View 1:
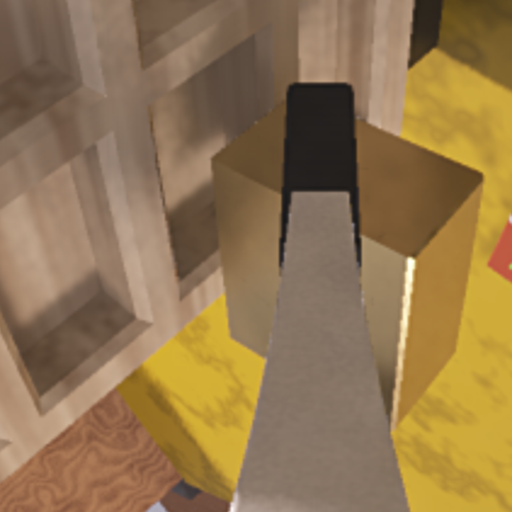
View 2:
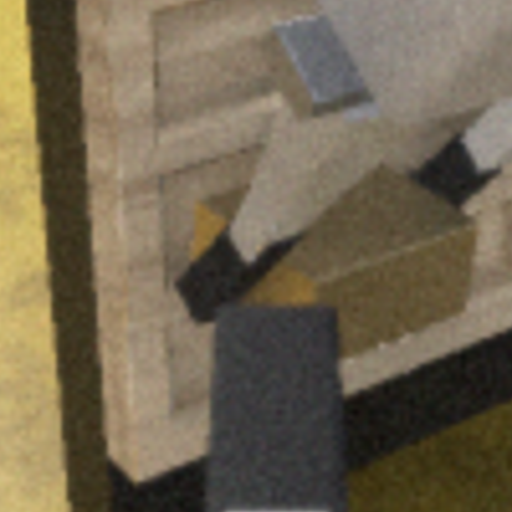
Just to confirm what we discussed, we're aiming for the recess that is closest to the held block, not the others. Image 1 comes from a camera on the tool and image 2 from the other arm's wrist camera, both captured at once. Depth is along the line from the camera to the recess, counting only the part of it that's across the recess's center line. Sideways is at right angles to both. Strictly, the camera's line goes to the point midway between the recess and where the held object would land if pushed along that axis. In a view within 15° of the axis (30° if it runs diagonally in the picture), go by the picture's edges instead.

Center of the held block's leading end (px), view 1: (258, 220)
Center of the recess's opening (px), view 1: (222, 171)
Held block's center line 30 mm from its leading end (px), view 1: (412, 300)
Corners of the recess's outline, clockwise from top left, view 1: (158, 110), (264, 36), (270, 217), (186, 288)
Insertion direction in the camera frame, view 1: [-0.77, -0.42, 0.48]
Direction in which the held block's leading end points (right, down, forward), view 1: [-0.81, -0.34, 0.48]
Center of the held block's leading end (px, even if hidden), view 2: (275, 219)
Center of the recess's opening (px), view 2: (262, 203)
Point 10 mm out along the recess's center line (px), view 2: (291, 222)
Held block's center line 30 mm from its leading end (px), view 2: (377, 288)
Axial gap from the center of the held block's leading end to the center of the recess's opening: 9.8 mm
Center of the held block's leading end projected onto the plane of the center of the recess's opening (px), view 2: (247, 200)
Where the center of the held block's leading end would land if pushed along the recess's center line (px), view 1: (216, 192)

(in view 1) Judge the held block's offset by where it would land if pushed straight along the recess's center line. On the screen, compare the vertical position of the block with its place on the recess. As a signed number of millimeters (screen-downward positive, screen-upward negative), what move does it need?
-3.6 mm

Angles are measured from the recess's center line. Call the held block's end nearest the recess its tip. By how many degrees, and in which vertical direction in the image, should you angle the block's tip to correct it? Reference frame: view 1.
5° up

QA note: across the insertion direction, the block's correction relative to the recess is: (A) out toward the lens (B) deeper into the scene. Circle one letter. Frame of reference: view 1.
A

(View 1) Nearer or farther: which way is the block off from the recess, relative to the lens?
Farther

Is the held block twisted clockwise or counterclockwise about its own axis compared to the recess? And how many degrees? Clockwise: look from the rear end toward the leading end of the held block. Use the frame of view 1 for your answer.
Clockwise, 4°
